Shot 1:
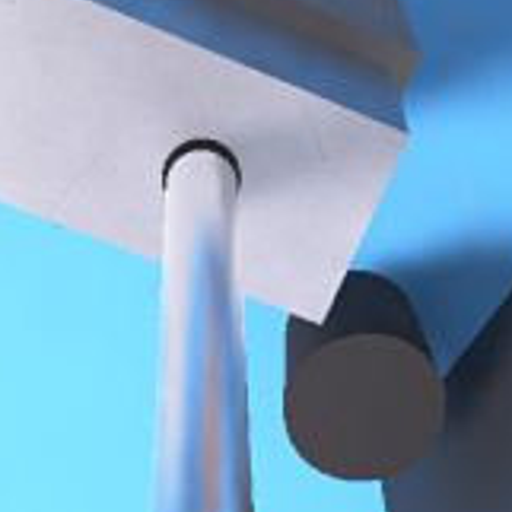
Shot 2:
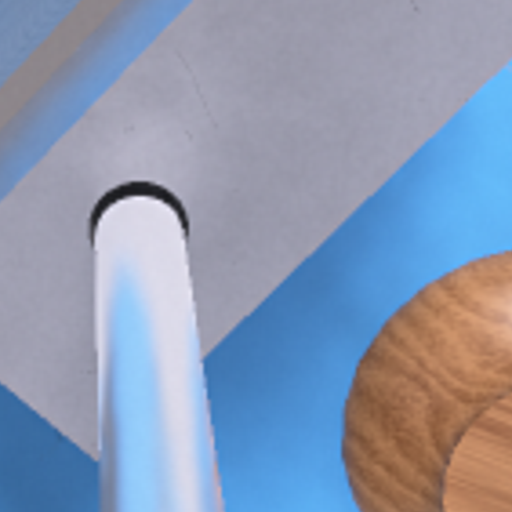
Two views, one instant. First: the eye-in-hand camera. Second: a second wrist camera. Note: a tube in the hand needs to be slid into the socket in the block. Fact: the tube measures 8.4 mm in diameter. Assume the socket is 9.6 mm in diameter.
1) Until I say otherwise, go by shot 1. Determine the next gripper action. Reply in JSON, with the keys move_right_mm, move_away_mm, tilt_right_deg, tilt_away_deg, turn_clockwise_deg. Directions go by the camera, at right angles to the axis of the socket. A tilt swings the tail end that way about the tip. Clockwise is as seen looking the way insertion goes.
{"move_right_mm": 0.0, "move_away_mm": 0.0, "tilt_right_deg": 0, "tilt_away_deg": 0, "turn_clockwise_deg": 0}
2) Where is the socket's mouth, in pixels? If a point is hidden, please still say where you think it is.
(201,178)
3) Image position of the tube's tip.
(201,186)
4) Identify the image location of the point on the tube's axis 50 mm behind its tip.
(202,366)
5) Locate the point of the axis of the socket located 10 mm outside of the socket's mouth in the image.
(201,208)
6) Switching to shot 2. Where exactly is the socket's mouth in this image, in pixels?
(138,229)
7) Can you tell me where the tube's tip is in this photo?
(139,238)
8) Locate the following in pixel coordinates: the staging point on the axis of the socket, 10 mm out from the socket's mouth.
(141,266)
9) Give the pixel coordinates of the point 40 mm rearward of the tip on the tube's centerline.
(154,422)
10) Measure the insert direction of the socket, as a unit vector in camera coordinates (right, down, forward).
[0.00, -0.38, 0.92]
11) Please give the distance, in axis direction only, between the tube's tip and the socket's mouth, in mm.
2.6 mm
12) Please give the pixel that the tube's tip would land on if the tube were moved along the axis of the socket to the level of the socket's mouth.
(138,229)
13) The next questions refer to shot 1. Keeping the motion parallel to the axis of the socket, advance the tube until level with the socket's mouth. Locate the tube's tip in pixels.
(201,178)
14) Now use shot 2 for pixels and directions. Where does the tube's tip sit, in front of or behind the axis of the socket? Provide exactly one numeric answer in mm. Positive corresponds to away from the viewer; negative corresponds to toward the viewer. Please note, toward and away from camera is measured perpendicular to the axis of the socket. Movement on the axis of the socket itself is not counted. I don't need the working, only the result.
0.0
